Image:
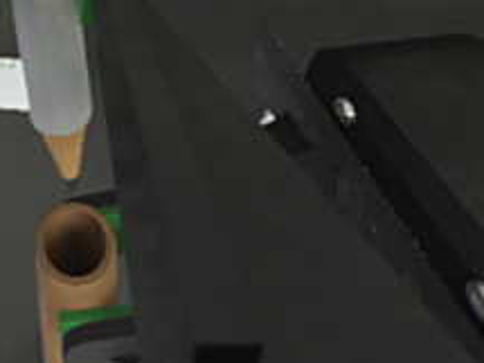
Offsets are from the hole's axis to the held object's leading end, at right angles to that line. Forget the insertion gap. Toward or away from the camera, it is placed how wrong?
Too far away from the camera

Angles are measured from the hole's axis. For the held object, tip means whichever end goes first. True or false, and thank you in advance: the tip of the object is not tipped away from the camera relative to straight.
True

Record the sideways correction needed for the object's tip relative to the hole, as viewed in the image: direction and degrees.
Left, 4.1°

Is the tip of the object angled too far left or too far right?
Too far right

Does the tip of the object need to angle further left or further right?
Further left
